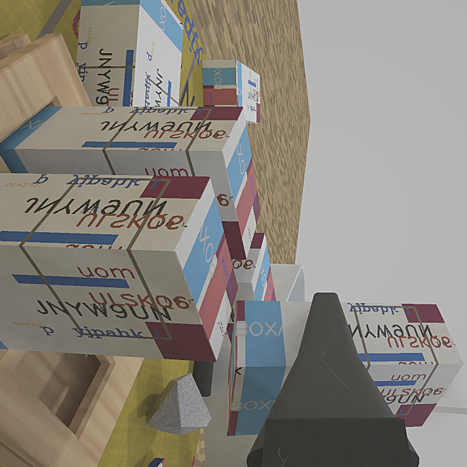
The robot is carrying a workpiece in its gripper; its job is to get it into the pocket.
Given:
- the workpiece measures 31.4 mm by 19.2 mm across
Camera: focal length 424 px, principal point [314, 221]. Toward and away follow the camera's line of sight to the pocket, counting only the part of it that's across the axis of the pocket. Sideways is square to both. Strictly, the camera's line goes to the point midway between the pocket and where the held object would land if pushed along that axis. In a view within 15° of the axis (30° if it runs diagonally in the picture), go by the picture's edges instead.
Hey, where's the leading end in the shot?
[231, 369]
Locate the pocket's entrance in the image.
[73, 367]
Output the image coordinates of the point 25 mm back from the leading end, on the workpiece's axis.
[324, 367]
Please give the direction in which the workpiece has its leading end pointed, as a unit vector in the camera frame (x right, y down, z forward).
[-0.97, -0.06, -0.22]
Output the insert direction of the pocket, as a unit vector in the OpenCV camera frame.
[-0.99, -0.03, 0.10]
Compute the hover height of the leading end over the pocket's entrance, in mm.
42.4
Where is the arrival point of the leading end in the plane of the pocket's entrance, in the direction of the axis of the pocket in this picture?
[77, 359]
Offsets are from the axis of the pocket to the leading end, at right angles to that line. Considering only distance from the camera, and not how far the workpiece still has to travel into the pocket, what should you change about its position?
Move it closer to the camera
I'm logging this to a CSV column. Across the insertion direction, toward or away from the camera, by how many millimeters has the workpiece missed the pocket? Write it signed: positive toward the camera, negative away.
-1.1
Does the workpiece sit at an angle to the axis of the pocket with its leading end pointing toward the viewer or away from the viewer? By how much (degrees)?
18° toward
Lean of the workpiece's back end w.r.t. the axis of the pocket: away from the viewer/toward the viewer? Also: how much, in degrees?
18° away
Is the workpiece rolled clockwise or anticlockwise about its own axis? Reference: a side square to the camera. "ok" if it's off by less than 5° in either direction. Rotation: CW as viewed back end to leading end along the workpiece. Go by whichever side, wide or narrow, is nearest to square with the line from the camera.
clockwise
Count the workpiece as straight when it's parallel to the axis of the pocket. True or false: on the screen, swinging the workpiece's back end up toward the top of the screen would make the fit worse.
True
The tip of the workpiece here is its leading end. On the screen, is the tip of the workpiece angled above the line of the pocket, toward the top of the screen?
No
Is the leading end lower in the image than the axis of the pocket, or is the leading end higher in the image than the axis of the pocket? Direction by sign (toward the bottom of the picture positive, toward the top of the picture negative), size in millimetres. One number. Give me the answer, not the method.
-2.1
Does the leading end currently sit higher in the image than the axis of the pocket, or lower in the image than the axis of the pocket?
higher
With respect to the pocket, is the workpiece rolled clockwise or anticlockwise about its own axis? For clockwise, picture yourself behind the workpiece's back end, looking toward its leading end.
clockwise
